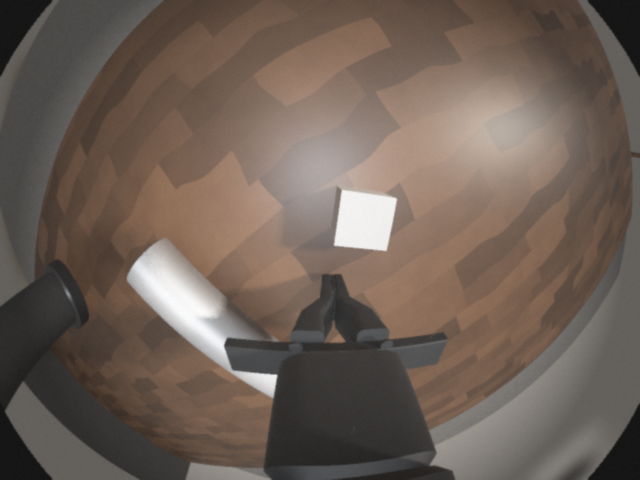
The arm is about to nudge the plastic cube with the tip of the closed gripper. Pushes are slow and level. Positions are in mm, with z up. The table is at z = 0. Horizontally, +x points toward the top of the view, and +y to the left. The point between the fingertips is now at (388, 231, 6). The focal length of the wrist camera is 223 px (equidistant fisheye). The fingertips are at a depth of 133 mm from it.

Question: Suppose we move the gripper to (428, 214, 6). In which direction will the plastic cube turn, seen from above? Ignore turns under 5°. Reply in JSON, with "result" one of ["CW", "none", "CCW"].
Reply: {"result": "CCW"}

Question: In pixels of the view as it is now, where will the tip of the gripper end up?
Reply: (362, 225)
